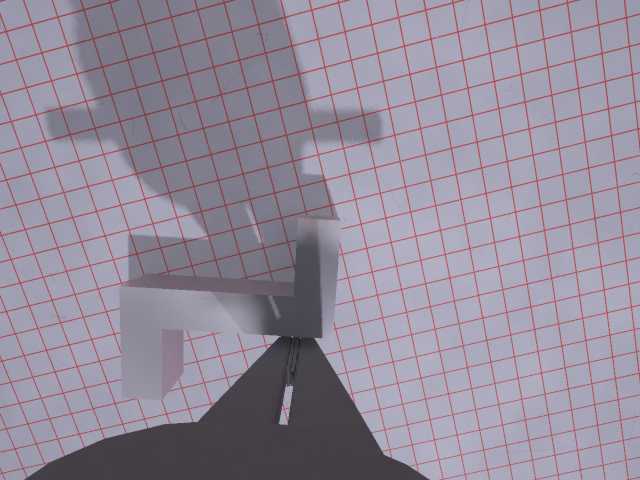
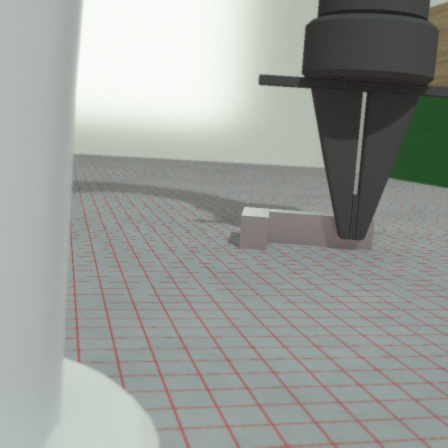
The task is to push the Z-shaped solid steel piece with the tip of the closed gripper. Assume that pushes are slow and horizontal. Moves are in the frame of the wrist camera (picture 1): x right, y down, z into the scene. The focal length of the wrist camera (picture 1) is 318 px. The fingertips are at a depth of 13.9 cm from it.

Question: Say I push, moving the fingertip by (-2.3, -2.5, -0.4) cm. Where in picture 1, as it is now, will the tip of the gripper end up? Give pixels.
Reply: (241, 285)

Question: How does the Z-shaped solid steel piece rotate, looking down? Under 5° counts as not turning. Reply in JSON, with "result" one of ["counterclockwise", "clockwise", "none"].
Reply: {"result": "counterclockwise"}

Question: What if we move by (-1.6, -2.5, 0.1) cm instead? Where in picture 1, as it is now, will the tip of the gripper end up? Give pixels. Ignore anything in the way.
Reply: (259, 284)

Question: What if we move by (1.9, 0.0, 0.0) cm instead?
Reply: (338, 341)
